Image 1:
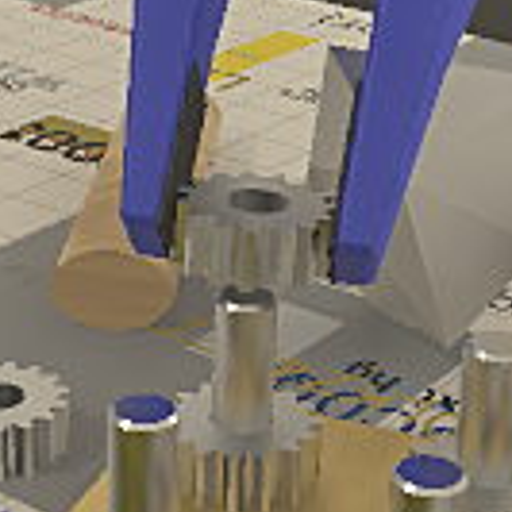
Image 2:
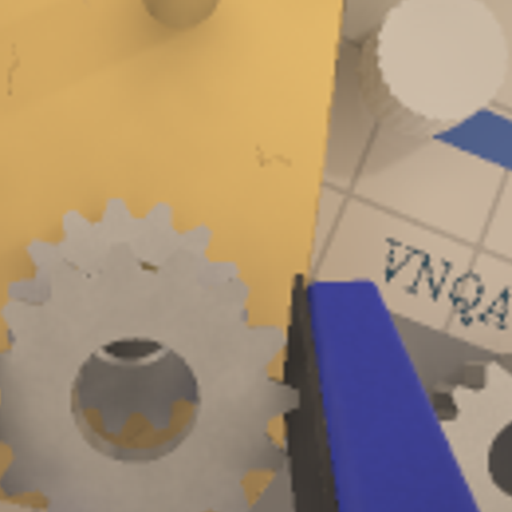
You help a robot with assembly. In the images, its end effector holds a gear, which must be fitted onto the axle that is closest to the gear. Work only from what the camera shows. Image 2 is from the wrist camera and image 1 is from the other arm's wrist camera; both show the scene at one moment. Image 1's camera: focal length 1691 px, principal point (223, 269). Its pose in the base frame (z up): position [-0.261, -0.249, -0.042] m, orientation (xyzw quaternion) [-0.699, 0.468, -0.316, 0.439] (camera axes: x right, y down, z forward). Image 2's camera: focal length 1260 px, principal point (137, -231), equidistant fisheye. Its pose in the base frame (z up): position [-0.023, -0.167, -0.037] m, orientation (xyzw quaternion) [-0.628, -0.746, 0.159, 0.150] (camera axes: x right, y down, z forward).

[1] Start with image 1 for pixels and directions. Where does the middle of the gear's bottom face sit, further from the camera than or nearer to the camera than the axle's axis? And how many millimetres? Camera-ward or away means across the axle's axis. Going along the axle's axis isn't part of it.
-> Further, 7.5 mm
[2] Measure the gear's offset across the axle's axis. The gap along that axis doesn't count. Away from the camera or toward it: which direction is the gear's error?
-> Away from the camera.
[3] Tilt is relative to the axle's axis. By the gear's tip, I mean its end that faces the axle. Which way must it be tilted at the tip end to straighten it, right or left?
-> right
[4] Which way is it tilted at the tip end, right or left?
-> left
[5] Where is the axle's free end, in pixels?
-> (247, 294)
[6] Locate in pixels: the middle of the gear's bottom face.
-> (252, 259)
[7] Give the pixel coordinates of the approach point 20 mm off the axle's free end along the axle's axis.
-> (251, 180)
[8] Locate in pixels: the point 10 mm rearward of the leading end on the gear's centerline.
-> (257, 204)
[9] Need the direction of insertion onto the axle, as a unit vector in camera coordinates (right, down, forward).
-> [-0.03, 0.91, 0.42]
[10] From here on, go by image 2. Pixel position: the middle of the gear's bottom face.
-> (137, 392)
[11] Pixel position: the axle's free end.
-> (130, 313)
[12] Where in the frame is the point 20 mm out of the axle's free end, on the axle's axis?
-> (134, 310)
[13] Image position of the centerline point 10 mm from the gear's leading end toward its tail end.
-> (135, 400)
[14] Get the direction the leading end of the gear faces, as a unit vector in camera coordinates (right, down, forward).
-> [0.02, 0.41, 0.91]
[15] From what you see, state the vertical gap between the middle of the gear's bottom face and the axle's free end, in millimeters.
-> 2.9 mm
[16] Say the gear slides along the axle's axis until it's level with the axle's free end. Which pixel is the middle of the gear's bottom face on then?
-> (136, 390)
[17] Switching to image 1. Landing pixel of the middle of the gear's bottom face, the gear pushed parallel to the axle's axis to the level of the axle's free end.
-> (251, 275)
